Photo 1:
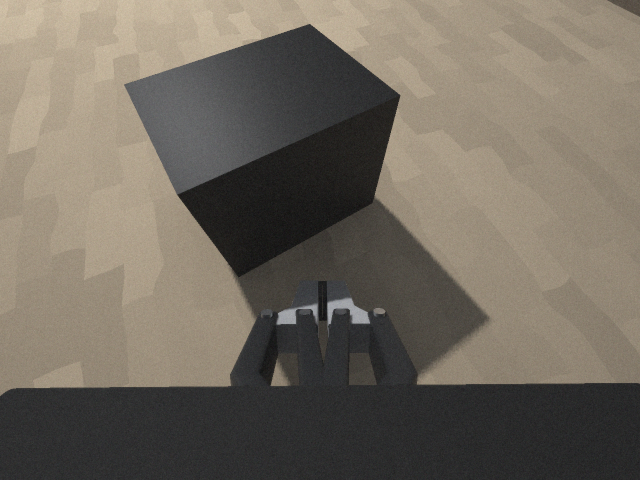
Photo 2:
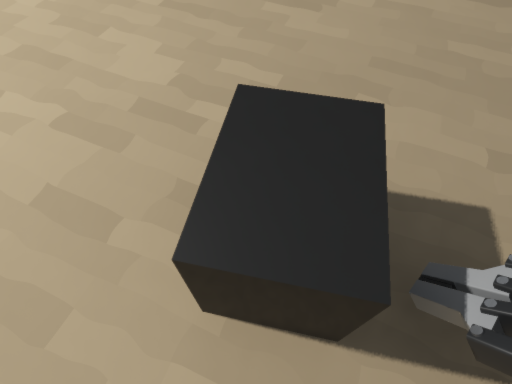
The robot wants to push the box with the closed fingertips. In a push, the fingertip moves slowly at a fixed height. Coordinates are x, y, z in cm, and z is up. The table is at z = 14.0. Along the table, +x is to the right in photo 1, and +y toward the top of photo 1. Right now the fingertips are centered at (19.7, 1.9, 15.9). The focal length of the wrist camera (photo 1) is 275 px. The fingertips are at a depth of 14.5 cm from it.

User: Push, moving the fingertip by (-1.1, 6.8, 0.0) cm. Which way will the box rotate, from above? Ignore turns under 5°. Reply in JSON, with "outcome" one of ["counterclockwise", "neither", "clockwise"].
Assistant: {"outcome": "counterclockwise"}
